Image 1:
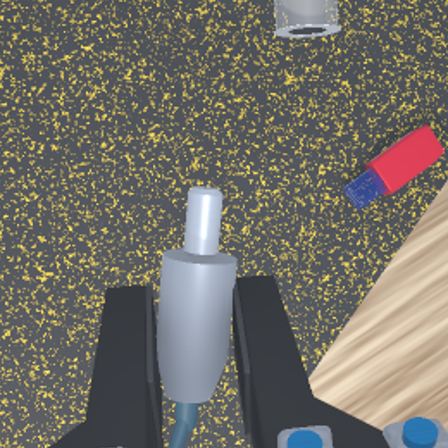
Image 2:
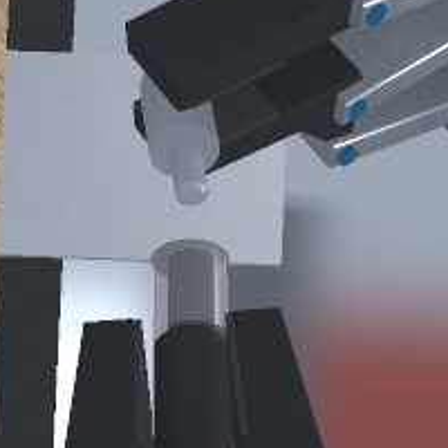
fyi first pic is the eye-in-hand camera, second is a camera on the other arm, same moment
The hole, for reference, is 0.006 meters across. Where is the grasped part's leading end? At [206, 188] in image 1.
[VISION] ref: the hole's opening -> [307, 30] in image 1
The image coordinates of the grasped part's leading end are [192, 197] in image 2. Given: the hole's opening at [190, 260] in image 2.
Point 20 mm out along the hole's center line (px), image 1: [314, 160]
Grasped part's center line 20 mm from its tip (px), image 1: [195, 310]
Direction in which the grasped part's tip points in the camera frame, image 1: [0.12, -0.97, -0.23]
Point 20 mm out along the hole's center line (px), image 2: [188, 144]
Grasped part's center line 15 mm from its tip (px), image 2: [181, 135]
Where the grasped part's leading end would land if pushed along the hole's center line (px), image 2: [195, 323]
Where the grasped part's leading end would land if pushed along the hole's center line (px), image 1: [194, 34]
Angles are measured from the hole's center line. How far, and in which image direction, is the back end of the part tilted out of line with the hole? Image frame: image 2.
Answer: 6° to the left
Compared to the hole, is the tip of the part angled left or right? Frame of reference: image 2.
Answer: Right.
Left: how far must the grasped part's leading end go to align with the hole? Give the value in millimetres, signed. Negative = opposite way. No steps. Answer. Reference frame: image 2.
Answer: 0.5
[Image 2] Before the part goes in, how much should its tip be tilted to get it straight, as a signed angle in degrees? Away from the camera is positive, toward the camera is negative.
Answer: +9°
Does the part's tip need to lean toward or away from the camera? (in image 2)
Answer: It needs to lean away from the camera.
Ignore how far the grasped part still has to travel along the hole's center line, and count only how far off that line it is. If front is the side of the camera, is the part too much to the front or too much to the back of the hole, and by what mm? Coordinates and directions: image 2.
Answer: Too much to the back, 17.7 mm.
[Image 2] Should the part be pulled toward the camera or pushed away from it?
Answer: pulled
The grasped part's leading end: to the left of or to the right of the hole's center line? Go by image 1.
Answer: Left
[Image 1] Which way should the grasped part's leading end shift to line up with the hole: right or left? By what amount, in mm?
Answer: 17.5 mm right
